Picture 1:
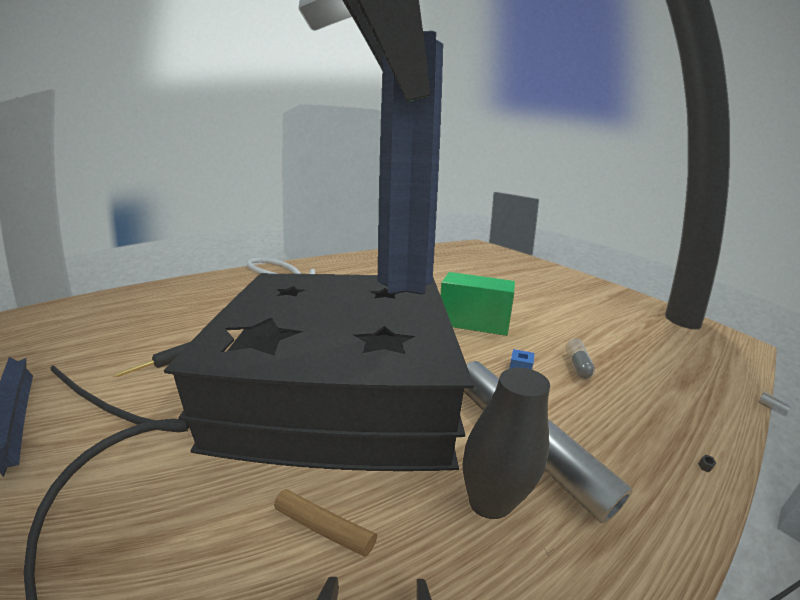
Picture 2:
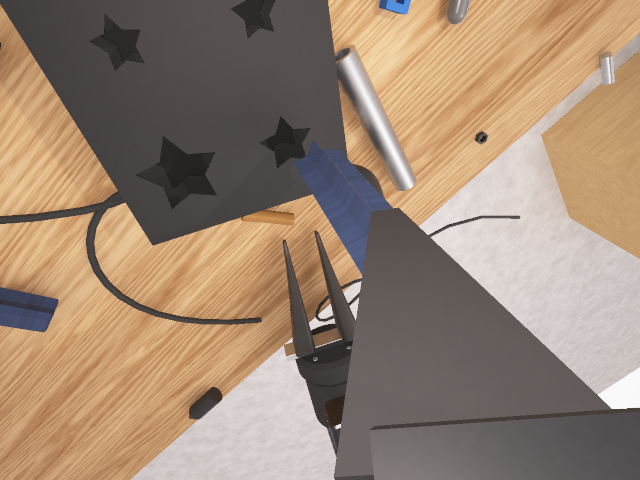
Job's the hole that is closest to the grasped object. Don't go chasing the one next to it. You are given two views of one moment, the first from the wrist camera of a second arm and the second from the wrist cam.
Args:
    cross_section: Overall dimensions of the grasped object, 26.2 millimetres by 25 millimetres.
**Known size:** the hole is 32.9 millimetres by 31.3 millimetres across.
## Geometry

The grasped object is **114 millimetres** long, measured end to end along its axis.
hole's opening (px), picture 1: (384, 340)
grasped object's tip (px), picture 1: (405, 287)
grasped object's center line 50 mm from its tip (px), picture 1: (409, 178)
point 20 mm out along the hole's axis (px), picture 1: (384, 303)
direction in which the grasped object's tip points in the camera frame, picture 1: [-0.03, 0.93, 0.37]
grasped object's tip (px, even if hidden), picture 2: (316, 161)
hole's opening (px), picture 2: (287, 143)
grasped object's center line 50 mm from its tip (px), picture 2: (350, 206)
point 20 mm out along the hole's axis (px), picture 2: (295, 155)
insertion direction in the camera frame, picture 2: [-0.31, -0.56, 0.77]
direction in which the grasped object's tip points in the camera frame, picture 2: [-0.31, -0.58, 0.76]
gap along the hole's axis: 0.0292 m
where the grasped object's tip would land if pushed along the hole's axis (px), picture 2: (302, 143)
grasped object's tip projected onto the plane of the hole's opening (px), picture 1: (402, 343)

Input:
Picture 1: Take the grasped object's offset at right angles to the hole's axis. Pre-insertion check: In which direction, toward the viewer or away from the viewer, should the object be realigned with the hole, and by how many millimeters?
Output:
Away from the viewer, 2.6 mm

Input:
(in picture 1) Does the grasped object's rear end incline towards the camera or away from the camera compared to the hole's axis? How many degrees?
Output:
towards, 1 degree

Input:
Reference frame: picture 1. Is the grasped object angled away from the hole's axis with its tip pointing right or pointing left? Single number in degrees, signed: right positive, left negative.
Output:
0

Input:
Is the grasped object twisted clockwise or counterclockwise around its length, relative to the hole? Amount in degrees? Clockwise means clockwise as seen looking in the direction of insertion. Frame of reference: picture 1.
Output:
0 degrees
